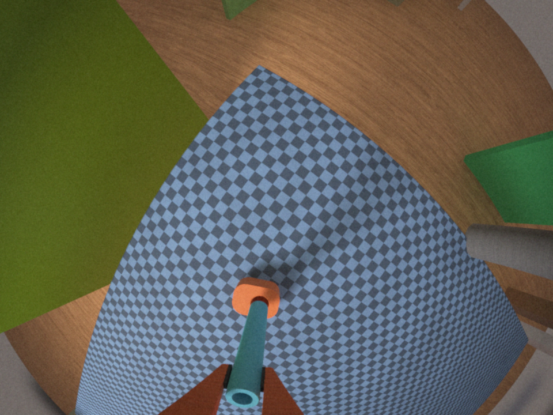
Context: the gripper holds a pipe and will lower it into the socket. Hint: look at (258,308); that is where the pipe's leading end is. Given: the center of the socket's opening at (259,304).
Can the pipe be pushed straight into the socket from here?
Yes. It's lined up and straight, so guide it straight in.
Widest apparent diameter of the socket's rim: 18 px
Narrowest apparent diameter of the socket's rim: 16 px
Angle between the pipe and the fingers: 0°
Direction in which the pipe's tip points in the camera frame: [0.00, 0.00, 1.00]
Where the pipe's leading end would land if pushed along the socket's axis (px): (259,304)
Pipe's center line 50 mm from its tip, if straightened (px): (253,339)
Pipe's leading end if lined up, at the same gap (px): (259,308)
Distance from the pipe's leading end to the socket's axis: 0.2 mm
